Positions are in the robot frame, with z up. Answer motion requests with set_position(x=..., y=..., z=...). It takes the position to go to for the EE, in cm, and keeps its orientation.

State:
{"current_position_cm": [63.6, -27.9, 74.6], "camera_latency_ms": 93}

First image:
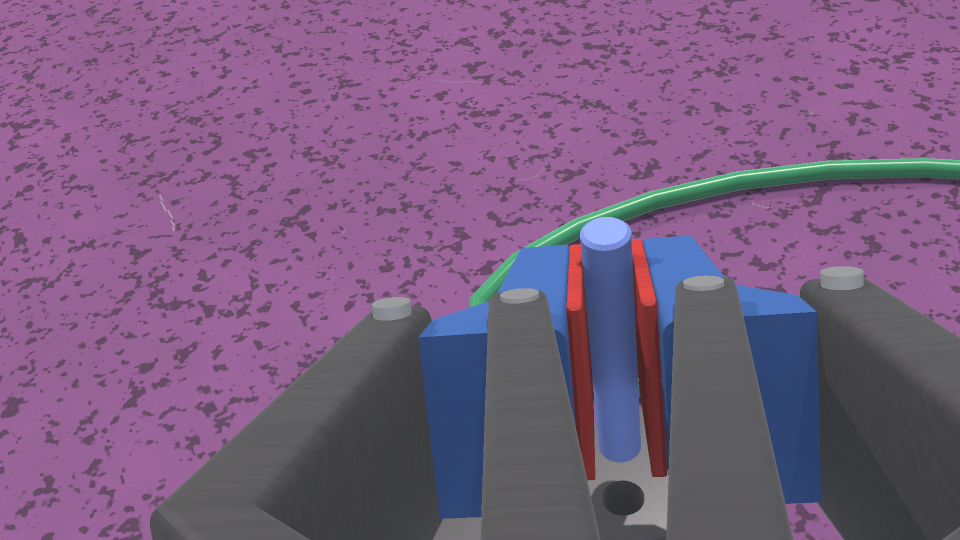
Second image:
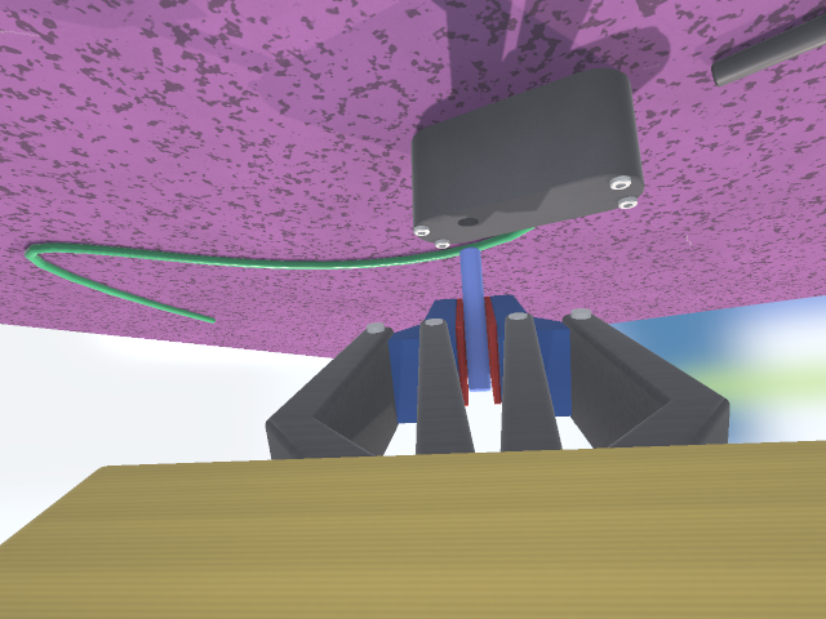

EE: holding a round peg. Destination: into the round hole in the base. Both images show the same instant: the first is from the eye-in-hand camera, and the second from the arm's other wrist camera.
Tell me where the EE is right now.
[63.6, -27.9, 74.6]
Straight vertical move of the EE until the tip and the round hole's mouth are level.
set_position(x=63.6, y=-27.9, z=73.7)
